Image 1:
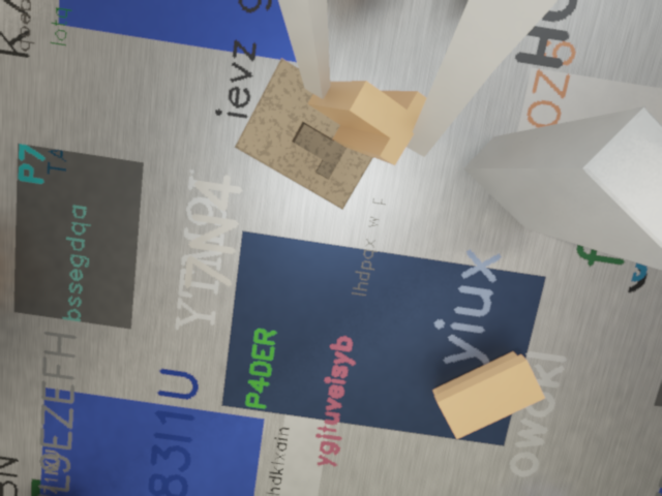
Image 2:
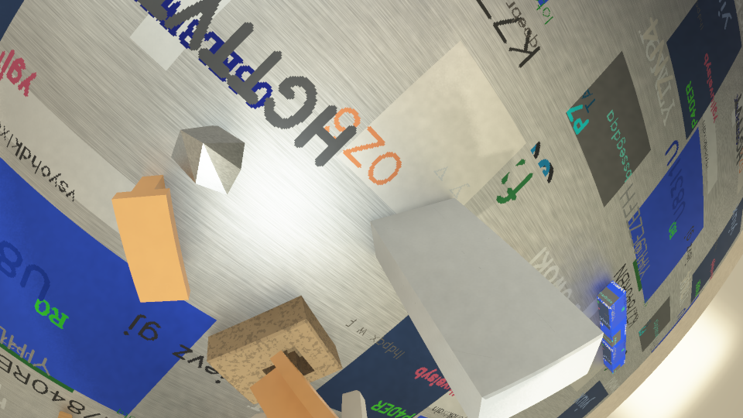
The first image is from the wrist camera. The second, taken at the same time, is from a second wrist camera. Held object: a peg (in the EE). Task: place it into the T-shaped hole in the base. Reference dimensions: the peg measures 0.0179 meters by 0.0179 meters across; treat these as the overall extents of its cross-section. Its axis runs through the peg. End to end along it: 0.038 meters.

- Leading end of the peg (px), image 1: [336, 108]
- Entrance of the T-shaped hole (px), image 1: [319, 144]
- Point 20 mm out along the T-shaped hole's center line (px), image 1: [317, 140]
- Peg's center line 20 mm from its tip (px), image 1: [359, 111]
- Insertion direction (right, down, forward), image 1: [0.01, -0.18, 0.98]
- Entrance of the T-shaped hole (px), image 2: [285, 367]
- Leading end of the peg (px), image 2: [274, 378]
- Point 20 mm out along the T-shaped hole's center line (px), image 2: [292, 406]
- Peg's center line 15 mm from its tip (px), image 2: [292, 404]
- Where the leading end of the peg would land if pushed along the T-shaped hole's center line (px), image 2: [270, 350]
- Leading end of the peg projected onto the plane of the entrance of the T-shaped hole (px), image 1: [336, 113]
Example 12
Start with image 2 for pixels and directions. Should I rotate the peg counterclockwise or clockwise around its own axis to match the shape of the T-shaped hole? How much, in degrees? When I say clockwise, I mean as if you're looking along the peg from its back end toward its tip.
0.0°
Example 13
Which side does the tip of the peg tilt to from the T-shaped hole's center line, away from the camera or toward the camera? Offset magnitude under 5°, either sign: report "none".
Away
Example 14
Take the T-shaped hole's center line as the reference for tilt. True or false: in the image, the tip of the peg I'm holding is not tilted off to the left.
False
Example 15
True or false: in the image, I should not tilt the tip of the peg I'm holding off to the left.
True
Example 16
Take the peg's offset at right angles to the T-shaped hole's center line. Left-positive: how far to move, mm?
-5 mm
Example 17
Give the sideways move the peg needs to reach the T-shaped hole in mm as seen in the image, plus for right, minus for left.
+5 mm
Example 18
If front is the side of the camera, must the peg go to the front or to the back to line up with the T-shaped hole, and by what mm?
To the back, 11 mm.
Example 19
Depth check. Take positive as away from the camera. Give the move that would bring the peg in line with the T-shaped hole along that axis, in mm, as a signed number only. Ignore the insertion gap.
+11
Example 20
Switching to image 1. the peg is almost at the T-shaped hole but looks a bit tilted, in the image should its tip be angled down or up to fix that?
its tip should be angled down.
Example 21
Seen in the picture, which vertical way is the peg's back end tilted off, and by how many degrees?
Down, 9.9°
